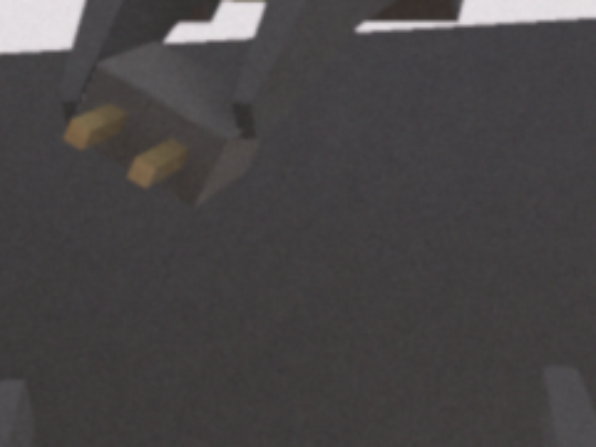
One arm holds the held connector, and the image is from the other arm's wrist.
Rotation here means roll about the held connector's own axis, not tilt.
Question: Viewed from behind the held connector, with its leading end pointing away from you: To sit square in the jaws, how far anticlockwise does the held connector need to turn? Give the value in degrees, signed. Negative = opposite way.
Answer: -29
